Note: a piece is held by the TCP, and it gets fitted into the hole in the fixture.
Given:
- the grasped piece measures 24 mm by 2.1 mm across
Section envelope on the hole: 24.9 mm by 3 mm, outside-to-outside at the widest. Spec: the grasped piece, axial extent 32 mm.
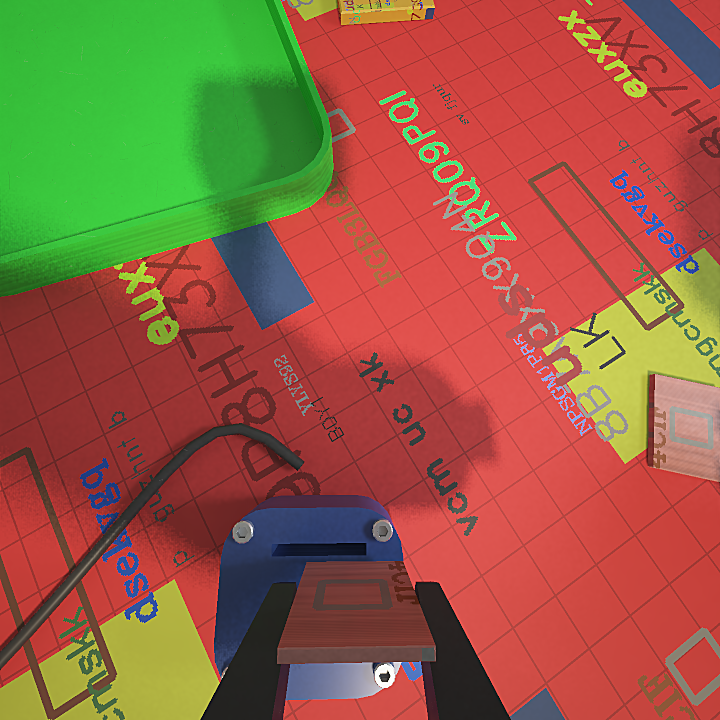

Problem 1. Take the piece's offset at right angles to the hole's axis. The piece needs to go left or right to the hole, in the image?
Left

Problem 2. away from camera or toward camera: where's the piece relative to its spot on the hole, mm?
away from camera, 1 mm

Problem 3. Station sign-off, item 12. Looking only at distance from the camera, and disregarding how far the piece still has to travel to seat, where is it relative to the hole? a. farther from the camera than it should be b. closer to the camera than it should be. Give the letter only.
a
